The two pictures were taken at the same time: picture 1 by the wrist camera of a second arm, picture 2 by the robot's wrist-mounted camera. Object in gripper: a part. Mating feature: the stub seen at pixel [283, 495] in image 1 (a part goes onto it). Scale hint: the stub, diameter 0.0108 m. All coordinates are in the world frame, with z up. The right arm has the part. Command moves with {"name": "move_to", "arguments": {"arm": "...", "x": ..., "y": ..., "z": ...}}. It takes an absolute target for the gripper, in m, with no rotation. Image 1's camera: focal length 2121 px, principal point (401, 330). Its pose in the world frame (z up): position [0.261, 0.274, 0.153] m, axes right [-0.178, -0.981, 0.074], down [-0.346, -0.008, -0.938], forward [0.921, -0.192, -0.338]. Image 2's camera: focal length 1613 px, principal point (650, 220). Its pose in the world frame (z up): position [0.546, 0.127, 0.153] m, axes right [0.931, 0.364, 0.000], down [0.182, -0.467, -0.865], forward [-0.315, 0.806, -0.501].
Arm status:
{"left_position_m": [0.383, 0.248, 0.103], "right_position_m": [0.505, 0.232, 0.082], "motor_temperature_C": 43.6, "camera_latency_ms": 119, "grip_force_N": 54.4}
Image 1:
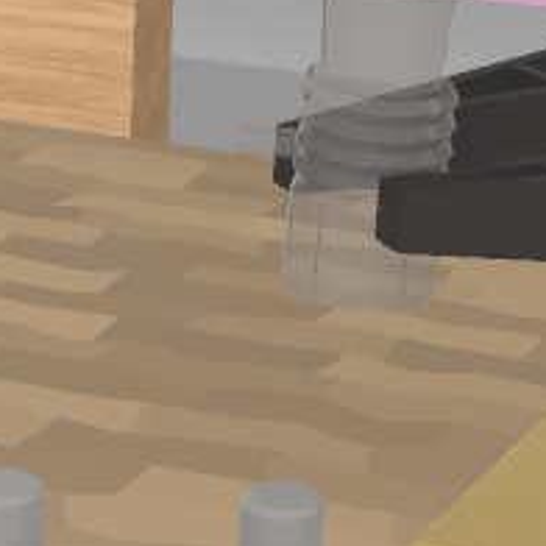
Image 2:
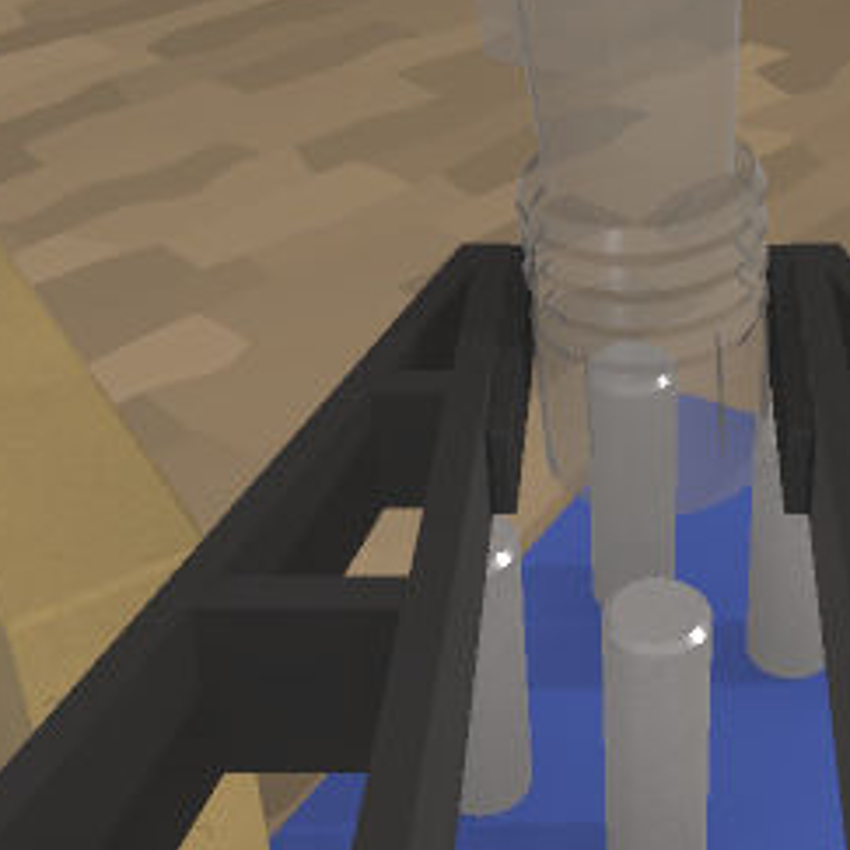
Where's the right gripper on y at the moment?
0.232 m
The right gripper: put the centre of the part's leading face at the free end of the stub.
{"name": "move_to", "arguments": {"arm": "right", "x": 0.502, "y": 0.240, "z": 0.055}}
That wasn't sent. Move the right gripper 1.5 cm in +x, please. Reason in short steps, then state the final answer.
Now at [0.505, 0.232, 0.082]
Move by [0.015, 0.000, 0.000]
x: 0.505 + 0.015 = 0.520
y: 0.232 + 0.000 = 0.232
z: 0.082 + 0.000 = 0.082
=> {"name": "move_to", "arguments": {"arm": "right", "x": 0.520, "y": 0.232, "z": 0.082}}
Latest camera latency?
119 ms
